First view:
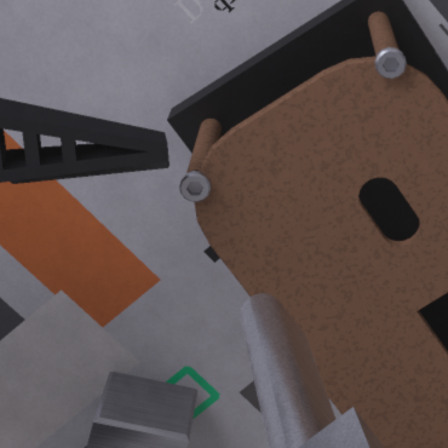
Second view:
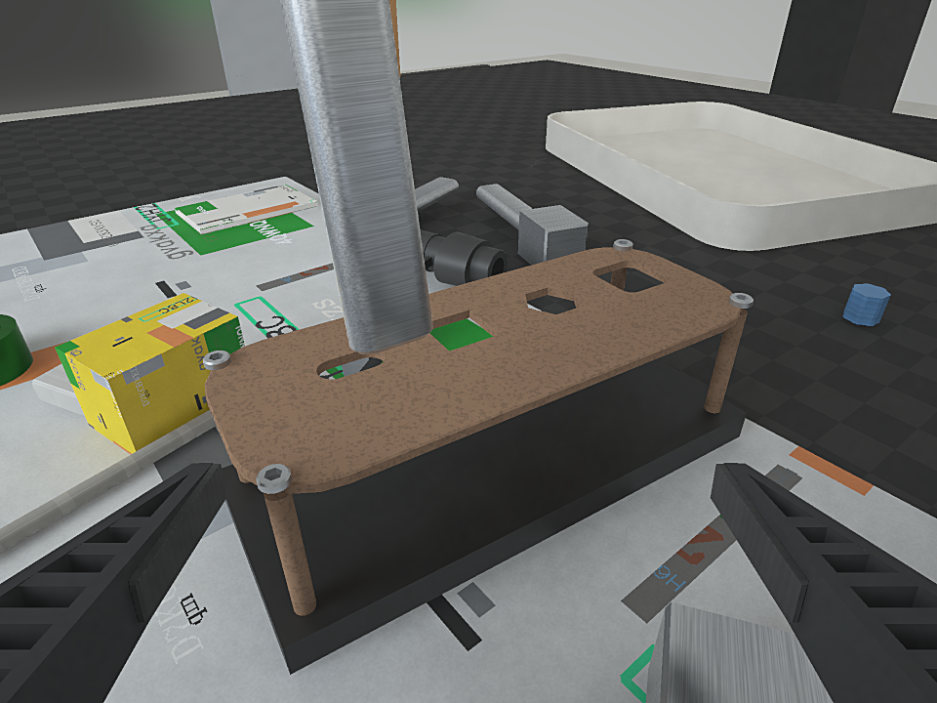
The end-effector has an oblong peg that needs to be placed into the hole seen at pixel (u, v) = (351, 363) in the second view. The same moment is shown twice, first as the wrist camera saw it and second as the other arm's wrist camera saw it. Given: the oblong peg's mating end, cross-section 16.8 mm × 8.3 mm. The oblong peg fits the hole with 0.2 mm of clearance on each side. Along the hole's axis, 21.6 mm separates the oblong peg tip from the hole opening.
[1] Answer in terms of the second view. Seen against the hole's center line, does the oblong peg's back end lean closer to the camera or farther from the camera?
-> Farther
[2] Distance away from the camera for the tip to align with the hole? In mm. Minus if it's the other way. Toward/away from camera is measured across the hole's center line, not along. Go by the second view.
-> 26.9
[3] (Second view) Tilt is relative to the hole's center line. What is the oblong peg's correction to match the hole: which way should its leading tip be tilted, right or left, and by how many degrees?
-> Left, 4 degrees
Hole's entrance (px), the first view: [390, 212]
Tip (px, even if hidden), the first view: [273, 327]
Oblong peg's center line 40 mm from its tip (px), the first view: [301, 421]
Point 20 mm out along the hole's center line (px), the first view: [397, 250]
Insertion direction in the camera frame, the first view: [-0.12, -0.30, 0.95]
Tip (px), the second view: [393, 341]
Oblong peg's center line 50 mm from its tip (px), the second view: [344, 50]
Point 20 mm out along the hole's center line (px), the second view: [341, 290]
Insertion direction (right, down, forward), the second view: [0.00, 0.84, 0.54]
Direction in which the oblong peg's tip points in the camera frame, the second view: [0.10, 0.91, 0.41]
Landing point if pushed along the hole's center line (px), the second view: [400, 428]
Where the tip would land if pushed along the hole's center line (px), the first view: [276, 279]
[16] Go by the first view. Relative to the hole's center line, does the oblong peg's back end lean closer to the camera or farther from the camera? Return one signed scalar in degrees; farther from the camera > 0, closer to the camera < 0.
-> -5
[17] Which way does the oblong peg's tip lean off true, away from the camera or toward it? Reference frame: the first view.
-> Away
